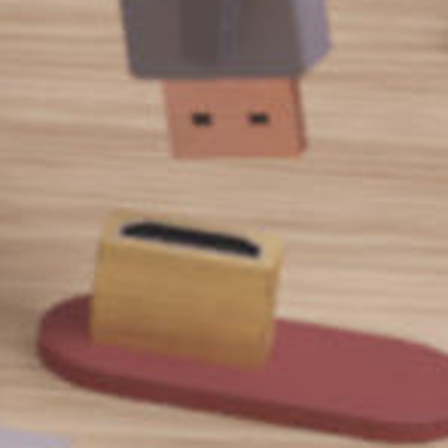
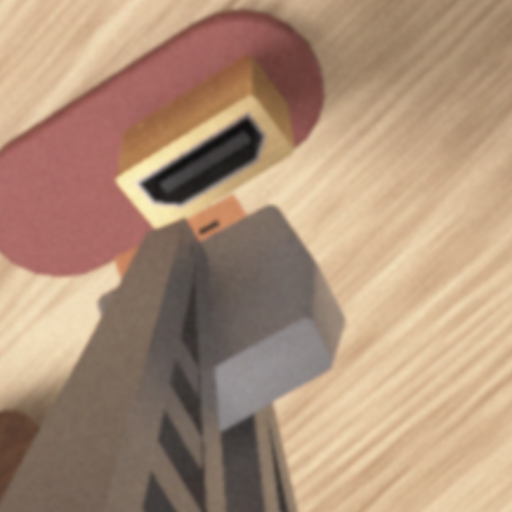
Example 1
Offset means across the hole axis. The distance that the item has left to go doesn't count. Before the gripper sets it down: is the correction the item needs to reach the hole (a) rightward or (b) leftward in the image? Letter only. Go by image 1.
b
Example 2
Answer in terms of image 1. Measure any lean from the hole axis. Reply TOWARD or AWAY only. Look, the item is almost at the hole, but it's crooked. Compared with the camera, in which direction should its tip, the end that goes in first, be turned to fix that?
AWAY
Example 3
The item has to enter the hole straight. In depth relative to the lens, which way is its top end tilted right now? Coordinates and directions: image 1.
Away from the lens
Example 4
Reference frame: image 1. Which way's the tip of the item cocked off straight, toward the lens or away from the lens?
Toward
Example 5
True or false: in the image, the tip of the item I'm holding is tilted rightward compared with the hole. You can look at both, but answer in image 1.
True
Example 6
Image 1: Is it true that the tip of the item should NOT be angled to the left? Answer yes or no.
no
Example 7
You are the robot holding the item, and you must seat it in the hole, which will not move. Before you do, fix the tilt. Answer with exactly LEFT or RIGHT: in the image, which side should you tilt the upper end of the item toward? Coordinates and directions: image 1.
RIGHT
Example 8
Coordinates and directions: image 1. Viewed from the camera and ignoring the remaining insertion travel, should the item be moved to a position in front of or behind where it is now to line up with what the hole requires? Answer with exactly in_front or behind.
in_front
